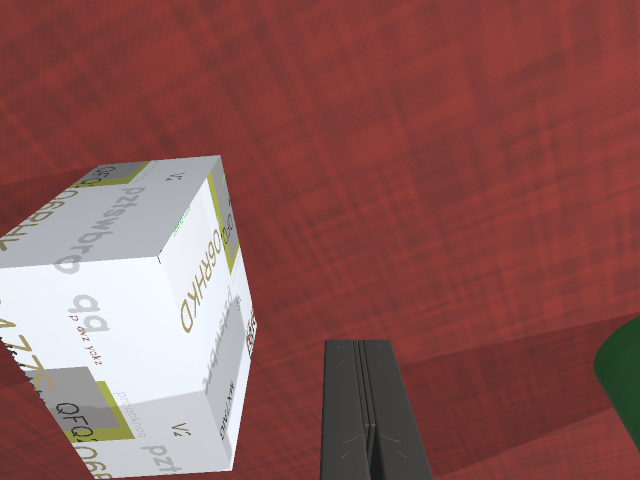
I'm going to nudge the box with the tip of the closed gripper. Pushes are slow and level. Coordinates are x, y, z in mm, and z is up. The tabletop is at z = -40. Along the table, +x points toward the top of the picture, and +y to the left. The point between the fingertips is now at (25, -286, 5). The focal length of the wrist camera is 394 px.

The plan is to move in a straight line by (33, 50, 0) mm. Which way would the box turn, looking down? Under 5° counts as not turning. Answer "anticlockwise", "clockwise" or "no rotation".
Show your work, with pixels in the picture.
The push goes from (355, 363) to (98, 240).
In the picture, it goes mostly left.
The center of mass is at (161, 308). Projected to the push's height, it's at (134, 362).
The push's line passes above the center of mass.
Pushing left, above the center of mass, turns it counterclockwise.
Answer: anticlockwise
